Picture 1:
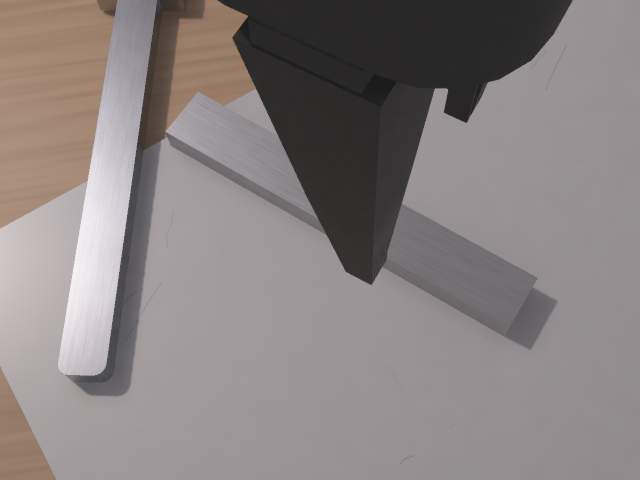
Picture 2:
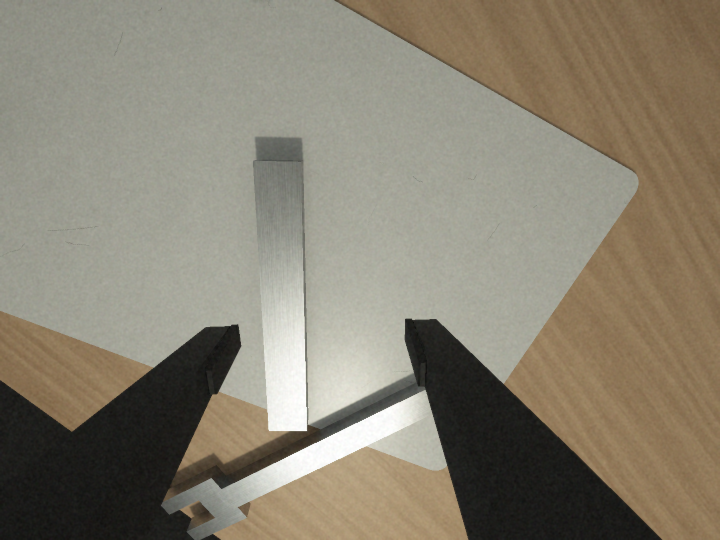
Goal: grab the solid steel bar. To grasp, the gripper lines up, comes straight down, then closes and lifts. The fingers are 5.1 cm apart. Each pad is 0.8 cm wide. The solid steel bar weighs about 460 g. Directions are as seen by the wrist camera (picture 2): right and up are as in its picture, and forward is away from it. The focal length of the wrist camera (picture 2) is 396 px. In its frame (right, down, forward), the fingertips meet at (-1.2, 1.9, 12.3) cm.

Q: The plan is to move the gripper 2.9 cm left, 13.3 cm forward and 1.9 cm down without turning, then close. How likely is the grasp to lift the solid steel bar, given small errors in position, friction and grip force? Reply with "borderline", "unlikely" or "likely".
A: likely
